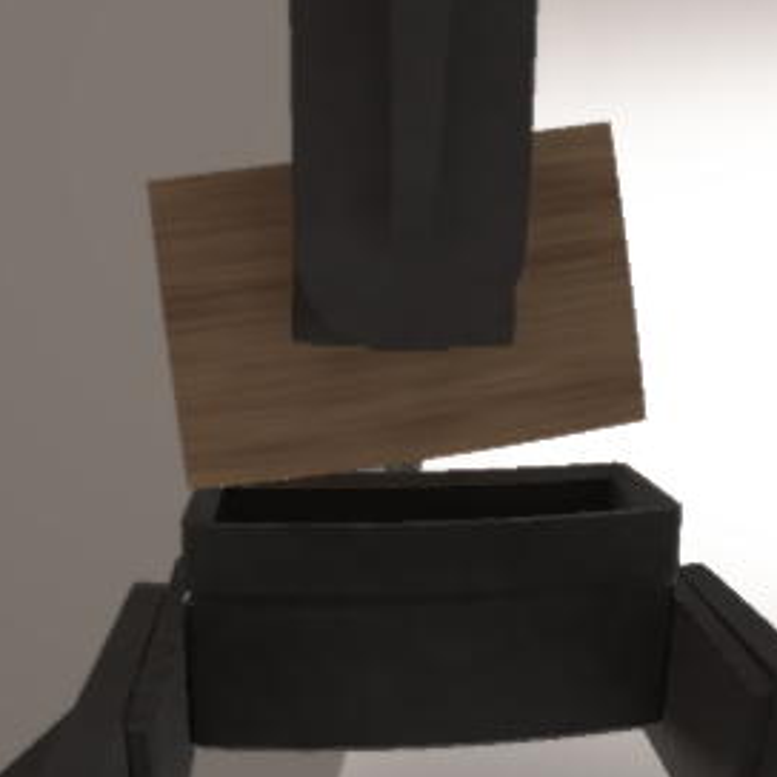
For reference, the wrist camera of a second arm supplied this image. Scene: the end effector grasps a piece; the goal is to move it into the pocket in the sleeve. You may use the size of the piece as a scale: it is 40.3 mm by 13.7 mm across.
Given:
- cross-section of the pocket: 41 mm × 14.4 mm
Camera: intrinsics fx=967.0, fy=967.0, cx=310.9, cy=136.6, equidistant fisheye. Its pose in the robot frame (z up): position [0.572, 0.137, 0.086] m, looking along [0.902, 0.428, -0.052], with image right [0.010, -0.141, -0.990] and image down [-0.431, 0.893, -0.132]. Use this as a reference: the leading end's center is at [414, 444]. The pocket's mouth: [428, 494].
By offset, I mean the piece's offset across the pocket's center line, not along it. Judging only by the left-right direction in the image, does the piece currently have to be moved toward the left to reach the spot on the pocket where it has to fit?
No

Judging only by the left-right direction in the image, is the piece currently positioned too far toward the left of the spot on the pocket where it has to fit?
Yes

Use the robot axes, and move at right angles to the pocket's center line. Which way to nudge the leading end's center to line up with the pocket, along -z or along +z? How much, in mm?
-z, 2.1 mm

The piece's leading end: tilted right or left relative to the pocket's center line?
right

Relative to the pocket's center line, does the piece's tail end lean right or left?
left

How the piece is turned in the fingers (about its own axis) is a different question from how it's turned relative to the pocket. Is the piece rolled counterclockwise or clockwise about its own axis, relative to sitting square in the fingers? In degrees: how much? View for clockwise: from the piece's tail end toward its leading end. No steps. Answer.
0 degrees

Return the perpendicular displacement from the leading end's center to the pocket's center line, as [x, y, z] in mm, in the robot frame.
[3.7, 1.8, -2.1]

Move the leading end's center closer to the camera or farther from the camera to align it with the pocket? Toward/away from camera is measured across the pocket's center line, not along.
farther

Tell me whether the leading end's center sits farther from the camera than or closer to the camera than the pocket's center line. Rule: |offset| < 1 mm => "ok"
closer

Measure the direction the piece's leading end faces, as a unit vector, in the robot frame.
[-0.52, 0.82, -0.25]

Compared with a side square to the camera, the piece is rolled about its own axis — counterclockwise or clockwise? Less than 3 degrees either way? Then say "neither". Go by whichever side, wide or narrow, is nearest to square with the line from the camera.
counterclockwise
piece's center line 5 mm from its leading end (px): [408, 391]
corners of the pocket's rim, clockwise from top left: [223, 476], [609, 466], [654, 503], [209, 517]
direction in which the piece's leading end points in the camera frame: [0.13, 0.99, -0.10]
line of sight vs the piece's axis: 77 degrees
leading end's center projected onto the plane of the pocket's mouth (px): [413, 507]
